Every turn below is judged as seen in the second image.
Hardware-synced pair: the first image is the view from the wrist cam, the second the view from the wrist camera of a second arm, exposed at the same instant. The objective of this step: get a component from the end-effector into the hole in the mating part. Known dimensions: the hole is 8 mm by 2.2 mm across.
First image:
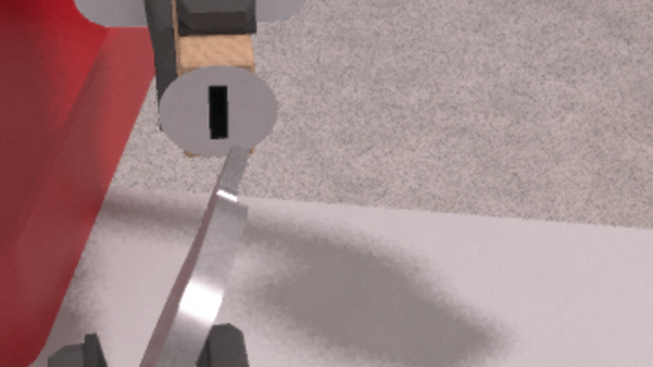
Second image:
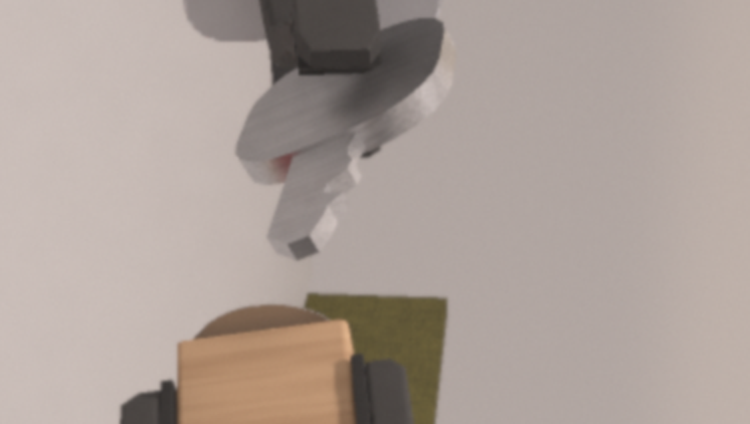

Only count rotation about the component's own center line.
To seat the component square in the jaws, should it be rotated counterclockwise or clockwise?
Clockwise
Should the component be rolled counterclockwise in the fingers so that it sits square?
No
